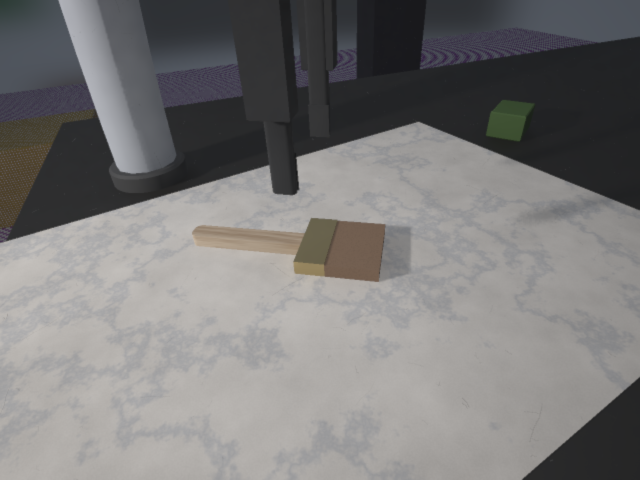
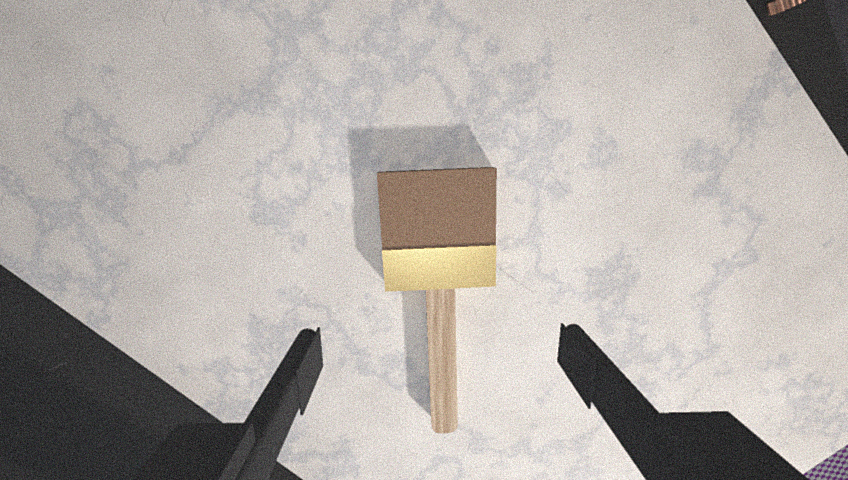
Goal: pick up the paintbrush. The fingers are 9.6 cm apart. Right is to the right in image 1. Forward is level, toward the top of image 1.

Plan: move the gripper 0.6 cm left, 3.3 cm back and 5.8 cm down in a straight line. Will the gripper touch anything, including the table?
No
